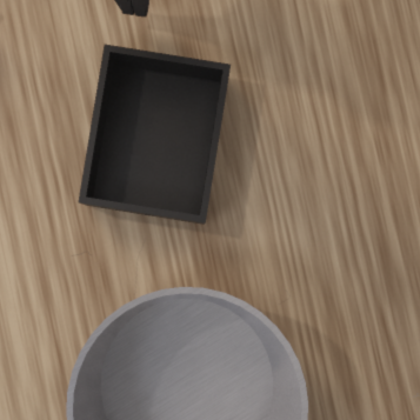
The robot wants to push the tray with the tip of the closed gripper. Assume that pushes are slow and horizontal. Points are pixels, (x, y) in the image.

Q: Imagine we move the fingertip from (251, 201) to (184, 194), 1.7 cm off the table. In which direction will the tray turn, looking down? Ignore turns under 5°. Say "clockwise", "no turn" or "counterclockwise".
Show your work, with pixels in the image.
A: In the image, it goes mostly left.
The center of mass is at (156, 138).
The push's line passes below the center of mass.
Pushing left, below the center of mass, turns it clockwise.
Answer: clockwise
